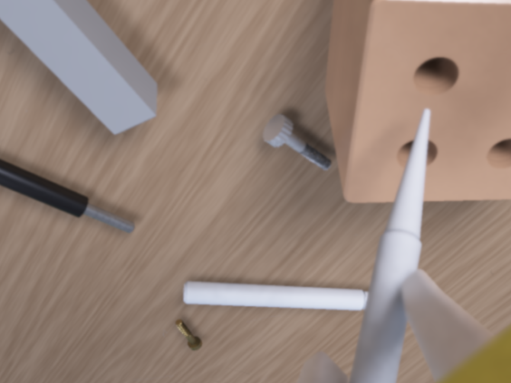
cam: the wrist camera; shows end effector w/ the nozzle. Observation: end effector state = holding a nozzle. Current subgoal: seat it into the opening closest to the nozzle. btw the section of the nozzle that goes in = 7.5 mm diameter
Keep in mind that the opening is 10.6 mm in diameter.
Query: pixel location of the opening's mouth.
(436, 76)

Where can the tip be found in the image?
(426, 111)

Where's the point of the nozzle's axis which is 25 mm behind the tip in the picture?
(407, 207)

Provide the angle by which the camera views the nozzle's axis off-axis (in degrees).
53

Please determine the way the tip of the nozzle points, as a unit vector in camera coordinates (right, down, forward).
[0.19, -0.90, 0.40]

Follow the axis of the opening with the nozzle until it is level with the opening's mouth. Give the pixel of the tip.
(420, 88)

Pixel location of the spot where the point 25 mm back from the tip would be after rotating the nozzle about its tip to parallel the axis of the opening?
(451, 192)

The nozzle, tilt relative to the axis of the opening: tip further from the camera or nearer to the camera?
Nearer

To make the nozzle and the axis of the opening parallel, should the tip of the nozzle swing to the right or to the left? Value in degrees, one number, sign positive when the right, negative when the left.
-22

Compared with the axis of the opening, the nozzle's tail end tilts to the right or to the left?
Left

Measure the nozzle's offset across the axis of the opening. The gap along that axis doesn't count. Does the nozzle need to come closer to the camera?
Yes.
